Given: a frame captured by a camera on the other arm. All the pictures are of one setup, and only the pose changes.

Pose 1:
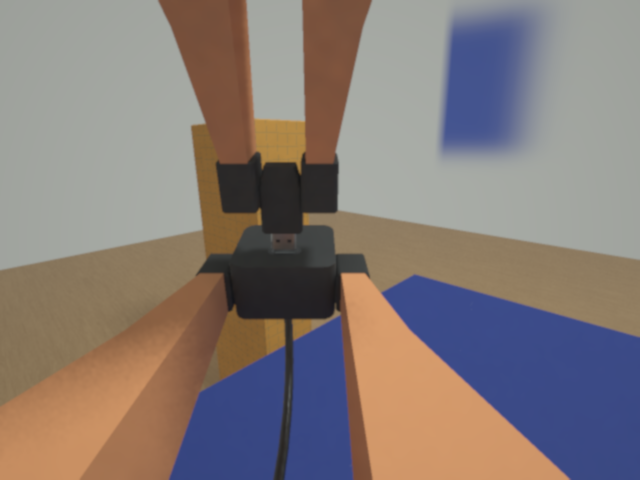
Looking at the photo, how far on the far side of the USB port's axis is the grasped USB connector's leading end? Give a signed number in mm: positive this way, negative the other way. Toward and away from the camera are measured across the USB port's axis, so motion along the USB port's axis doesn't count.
0
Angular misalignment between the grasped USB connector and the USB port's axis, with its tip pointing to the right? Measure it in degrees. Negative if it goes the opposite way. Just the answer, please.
0
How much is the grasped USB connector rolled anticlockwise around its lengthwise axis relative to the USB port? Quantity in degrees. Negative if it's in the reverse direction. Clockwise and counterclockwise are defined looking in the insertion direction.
0
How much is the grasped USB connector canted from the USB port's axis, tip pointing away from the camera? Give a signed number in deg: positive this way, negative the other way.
0
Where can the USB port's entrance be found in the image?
[284, 250]
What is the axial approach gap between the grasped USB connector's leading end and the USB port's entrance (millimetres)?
1

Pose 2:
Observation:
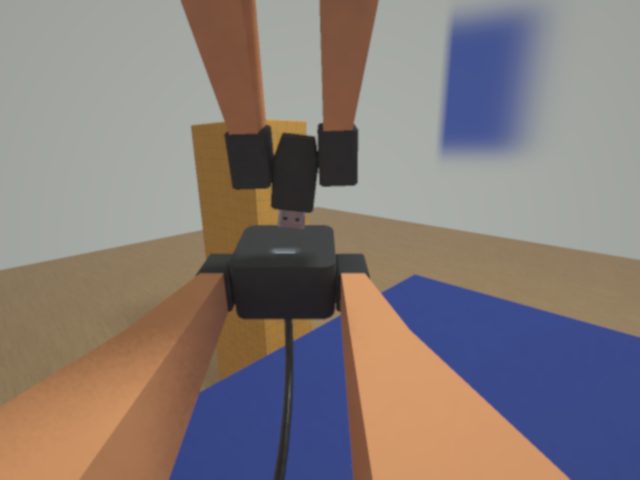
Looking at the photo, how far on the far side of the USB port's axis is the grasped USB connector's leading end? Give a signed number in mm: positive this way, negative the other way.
-2
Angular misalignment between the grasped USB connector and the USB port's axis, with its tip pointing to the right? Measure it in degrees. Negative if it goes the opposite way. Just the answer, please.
-7
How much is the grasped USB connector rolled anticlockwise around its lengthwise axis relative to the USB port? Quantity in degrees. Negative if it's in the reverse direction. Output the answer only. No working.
0
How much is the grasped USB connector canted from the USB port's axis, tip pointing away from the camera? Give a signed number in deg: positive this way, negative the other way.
2
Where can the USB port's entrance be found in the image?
[284, 250]
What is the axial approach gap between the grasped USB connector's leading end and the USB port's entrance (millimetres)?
9

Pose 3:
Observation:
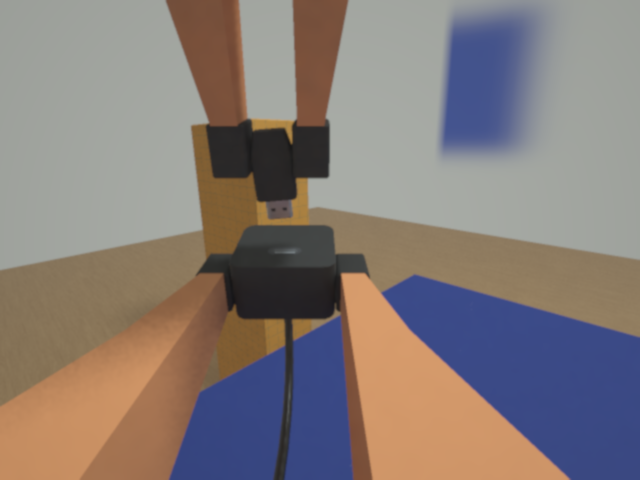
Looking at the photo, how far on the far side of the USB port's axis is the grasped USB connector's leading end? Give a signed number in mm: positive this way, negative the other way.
5
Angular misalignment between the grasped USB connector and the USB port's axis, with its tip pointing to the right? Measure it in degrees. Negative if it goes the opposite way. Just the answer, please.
4
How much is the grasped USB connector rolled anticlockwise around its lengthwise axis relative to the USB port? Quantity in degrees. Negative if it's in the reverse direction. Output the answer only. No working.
2
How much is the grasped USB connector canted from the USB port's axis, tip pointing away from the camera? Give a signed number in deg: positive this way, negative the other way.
-1
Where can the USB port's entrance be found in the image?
[284, 250]
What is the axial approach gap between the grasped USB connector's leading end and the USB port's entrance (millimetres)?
10

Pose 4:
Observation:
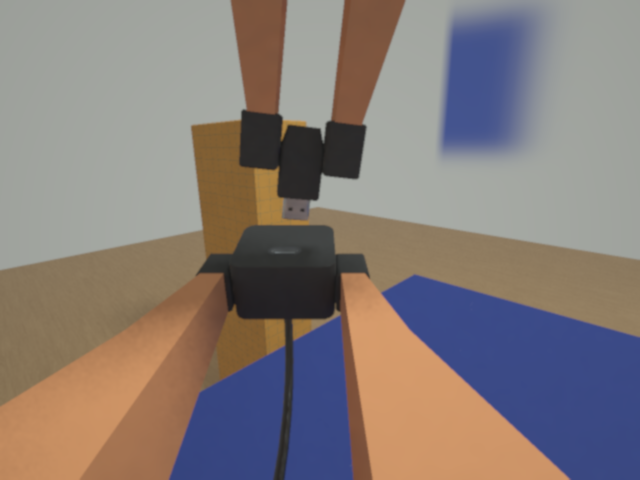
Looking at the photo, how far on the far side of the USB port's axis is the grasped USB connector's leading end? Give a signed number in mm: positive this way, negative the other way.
-1
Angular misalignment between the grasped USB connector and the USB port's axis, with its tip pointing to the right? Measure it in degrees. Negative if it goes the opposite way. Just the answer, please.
-8
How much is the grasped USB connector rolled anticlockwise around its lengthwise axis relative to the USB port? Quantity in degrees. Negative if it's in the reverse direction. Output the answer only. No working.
8
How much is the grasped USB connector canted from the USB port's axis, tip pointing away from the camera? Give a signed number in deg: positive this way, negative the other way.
-8
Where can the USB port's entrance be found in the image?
[284, 250]
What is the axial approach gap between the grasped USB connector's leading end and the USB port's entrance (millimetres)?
11

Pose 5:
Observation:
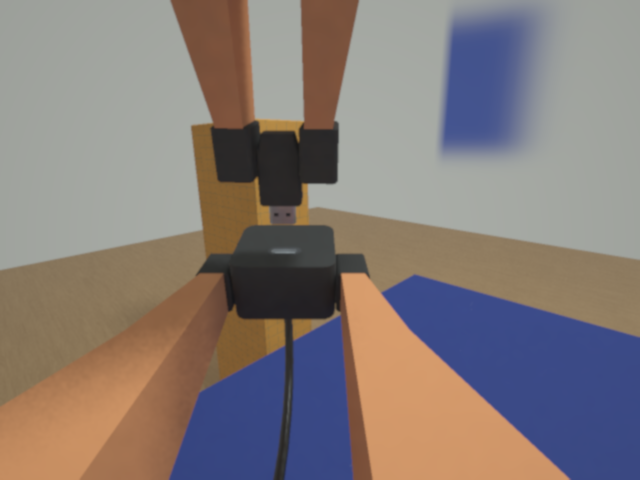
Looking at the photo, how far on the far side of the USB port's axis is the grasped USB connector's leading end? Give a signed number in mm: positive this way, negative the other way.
0
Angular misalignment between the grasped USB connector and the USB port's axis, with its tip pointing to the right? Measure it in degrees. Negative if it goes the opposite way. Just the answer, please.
0
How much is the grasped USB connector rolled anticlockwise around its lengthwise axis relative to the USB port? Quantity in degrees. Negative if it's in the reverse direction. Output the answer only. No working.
0
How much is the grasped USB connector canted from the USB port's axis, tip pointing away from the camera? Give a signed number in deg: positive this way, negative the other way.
0
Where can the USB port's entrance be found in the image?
[284, 250]
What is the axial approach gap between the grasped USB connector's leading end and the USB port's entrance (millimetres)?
10

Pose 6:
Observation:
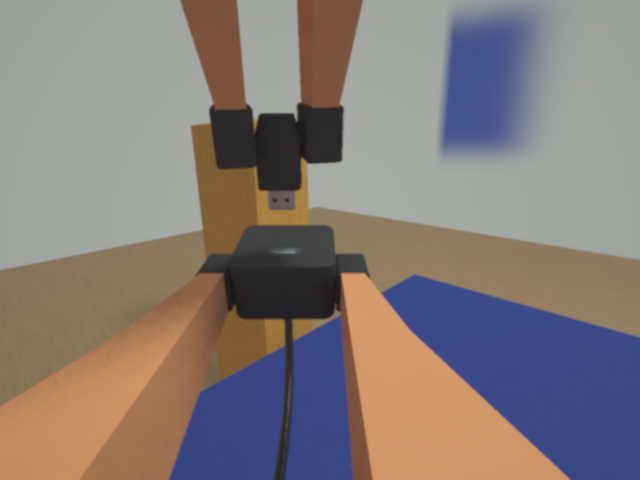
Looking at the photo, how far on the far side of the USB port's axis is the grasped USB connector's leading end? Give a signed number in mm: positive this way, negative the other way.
0
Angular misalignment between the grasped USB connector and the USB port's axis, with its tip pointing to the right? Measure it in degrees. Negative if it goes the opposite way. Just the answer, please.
0
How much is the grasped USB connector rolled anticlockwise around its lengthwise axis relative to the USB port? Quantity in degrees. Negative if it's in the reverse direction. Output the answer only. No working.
0
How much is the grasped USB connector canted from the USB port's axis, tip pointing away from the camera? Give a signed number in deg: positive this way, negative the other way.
0
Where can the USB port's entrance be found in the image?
[284, 250]
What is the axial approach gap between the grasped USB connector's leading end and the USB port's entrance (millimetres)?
15

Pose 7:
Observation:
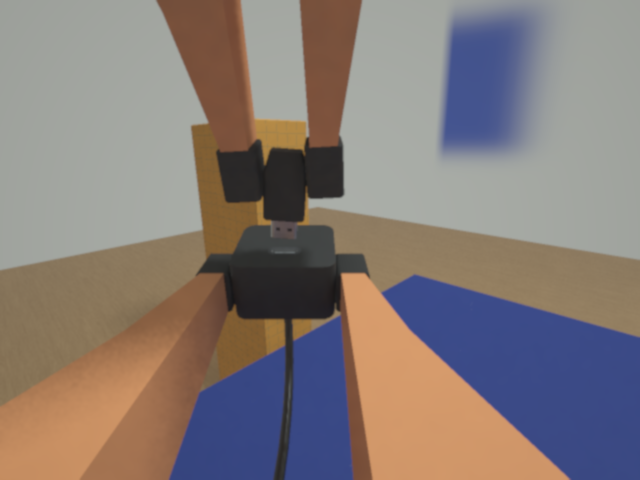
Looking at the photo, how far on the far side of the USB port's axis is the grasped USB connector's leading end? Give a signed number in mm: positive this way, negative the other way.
0
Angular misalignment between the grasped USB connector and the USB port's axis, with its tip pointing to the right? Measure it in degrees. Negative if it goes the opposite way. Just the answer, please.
-4
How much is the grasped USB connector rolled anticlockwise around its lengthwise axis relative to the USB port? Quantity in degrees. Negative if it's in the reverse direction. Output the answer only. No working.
0
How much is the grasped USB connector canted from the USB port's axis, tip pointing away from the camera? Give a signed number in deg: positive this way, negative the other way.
-1
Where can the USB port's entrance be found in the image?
[284, 250]
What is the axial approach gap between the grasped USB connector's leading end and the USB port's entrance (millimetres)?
5

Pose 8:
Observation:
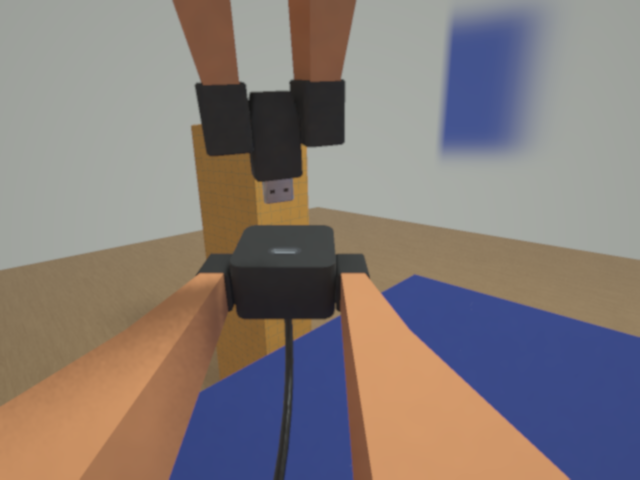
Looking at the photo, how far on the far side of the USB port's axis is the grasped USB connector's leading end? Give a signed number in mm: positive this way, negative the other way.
-9
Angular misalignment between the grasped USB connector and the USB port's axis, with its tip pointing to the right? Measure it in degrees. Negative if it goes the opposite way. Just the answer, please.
1
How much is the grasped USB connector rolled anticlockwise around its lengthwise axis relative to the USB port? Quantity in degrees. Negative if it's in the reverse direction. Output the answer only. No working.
19
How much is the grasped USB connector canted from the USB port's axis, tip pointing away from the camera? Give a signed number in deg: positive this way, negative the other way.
0
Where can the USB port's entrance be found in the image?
[284, 250]
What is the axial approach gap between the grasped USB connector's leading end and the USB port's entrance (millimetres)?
21
